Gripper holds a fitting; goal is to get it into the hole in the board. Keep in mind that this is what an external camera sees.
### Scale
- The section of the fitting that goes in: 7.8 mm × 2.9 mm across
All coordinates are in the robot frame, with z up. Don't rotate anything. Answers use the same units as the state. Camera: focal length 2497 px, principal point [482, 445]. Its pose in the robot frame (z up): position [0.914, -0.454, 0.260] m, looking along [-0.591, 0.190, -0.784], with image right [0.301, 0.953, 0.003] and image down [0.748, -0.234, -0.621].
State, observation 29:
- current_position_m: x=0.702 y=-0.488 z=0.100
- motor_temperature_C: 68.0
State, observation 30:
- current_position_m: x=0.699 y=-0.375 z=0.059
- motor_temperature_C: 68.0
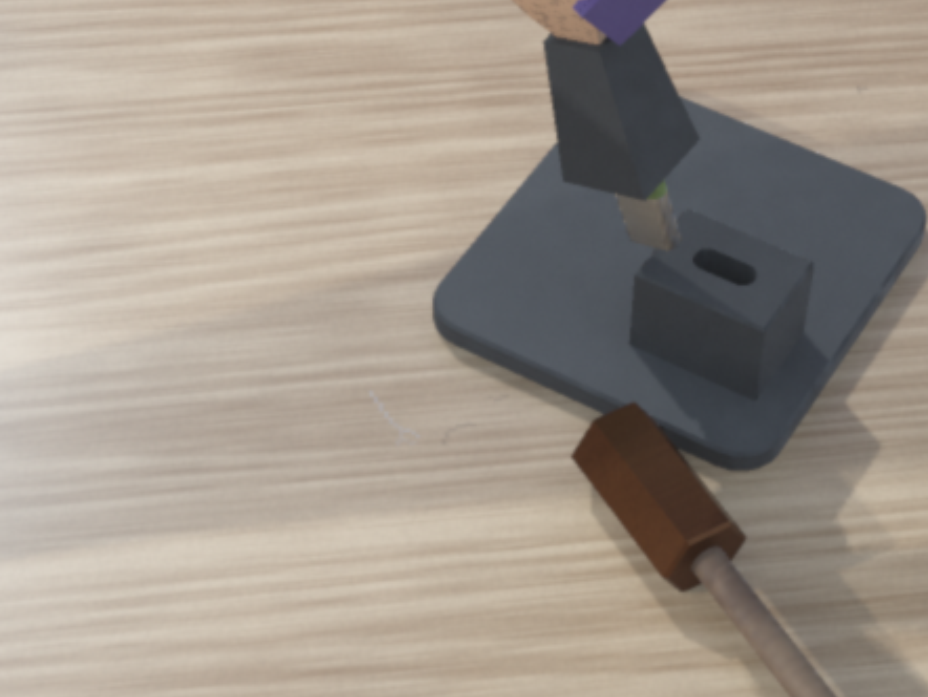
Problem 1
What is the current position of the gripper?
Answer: x=0.699 y=-0.375 z=0.059
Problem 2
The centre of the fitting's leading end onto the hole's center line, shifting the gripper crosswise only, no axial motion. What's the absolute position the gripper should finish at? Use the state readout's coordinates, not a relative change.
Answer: x=0.703 y=-0.367 z=0.059
